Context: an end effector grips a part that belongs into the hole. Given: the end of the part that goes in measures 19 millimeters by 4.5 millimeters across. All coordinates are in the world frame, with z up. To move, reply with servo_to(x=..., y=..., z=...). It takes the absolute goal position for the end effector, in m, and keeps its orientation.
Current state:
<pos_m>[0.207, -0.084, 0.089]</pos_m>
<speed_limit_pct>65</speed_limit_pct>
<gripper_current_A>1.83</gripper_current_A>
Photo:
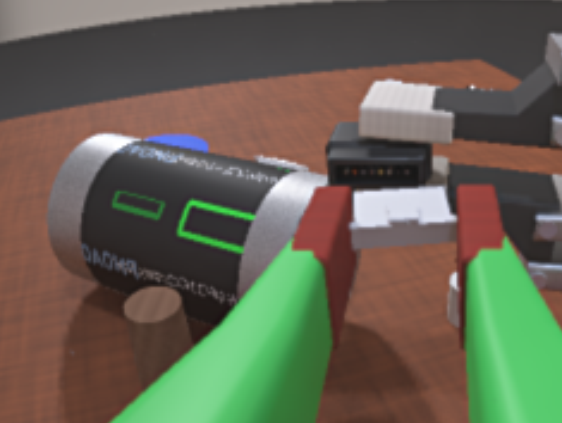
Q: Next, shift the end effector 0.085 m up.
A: servo_to(x=0.207, y=-0.084, z=0.174)
